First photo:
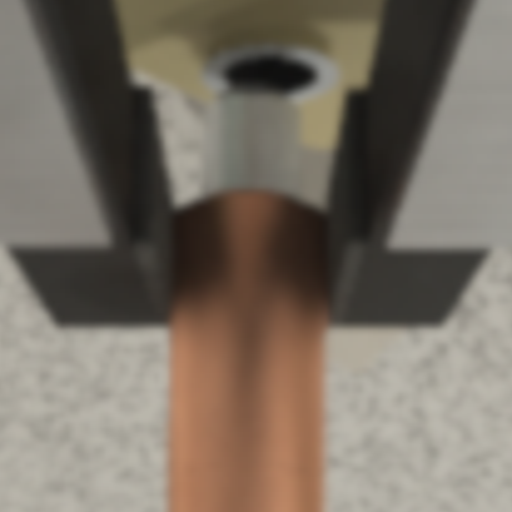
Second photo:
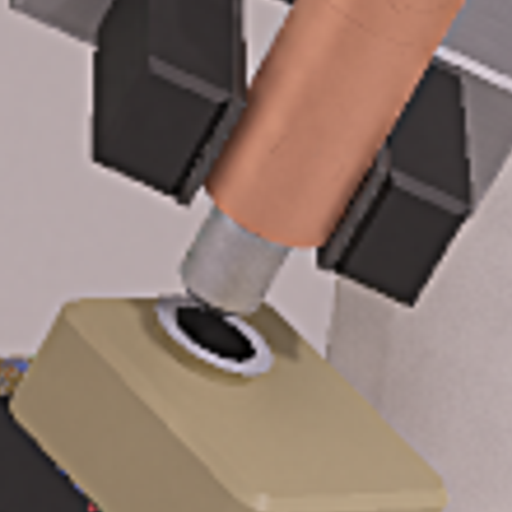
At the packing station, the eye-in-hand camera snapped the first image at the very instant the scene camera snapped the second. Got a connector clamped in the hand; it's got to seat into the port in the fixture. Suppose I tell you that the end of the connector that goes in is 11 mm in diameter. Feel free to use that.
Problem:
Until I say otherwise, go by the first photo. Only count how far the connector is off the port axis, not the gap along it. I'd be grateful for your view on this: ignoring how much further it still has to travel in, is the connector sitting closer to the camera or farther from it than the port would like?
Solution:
closer
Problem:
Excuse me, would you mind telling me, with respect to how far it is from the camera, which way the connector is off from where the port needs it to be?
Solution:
Too near the camera
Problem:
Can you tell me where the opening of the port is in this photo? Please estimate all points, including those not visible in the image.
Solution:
(270, 76)
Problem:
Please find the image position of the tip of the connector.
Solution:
(252, 97)
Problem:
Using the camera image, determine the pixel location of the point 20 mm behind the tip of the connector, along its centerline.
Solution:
(249, 269)
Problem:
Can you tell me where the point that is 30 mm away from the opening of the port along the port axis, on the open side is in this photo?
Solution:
(269, 329)
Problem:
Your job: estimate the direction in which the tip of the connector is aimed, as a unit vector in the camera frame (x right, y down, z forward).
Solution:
[0.02, -1.00, 0.09]
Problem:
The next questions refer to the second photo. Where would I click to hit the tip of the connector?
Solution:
(212, 297)
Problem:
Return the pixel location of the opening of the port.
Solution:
(214, 334)
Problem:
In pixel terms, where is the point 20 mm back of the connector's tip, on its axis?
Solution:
(287, 163)
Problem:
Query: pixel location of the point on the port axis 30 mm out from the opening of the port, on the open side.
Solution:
(330, 132)
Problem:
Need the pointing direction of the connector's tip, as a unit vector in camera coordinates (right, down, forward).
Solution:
[-0.39, 0.69, 0.61]
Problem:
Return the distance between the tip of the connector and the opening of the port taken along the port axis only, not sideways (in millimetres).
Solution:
3 mm
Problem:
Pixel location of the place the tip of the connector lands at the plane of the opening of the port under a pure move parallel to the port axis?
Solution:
(199, 320)
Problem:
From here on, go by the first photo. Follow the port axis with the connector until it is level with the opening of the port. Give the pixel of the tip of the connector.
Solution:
(252, 68)
